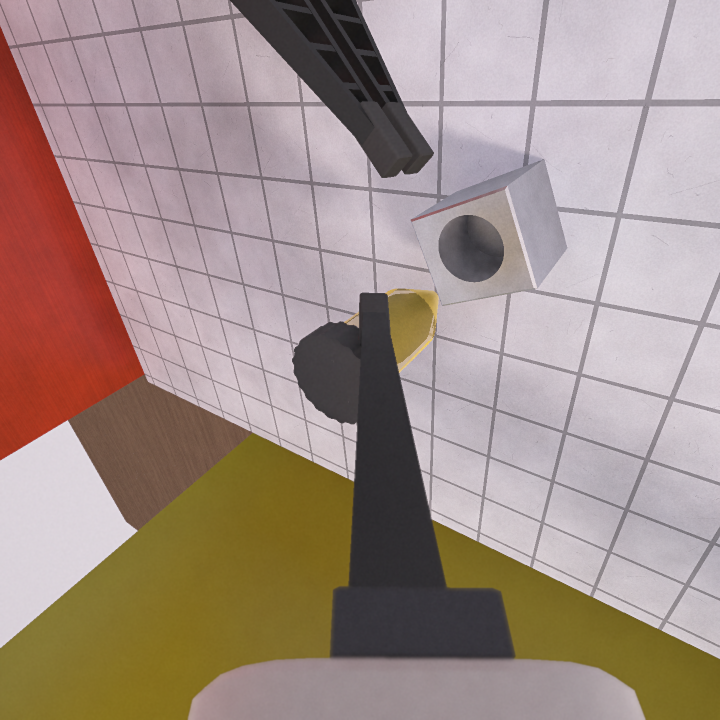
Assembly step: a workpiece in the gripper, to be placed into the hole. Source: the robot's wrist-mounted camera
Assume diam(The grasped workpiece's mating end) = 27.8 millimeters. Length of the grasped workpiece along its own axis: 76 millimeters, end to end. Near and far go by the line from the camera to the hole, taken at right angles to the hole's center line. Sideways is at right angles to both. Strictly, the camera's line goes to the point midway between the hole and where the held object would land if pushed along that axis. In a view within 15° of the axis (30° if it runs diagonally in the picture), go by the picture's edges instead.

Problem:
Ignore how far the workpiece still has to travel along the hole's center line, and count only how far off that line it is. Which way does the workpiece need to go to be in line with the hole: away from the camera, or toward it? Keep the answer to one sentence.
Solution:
It needs to go toward the camera.
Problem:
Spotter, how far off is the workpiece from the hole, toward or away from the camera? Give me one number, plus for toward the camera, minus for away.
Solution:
-19.3 mm
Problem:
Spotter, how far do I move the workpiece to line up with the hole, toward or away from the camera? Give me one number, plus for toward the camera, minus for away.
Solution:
+19.3 mm
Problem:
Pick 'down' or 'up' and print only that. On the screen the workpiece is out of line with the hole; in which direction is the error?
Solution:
down
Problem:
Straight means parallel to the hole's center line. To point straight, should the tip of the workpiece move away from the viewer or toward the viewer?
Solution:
toward
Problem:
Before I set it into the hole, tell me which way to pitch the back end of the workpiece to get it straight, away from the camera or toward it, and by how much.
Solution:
Away from the camera by 2°
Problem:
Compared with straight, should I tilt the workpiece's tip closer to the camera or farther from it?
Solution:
Closer to the camera.
